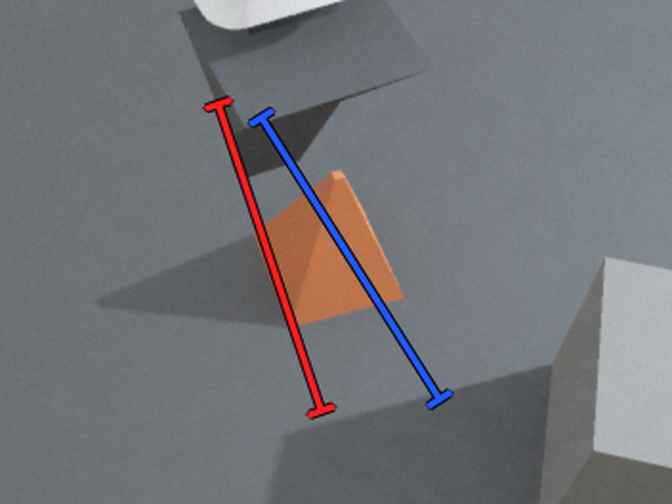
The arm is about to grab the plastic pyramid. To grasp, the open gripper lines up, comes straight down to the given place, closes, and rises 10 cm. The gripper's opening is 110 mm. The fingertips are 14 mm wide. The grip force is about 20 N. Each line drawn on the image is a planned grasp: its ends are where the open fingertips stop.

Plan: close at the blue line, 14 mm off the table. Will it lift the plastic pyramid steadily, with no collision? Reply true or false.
true
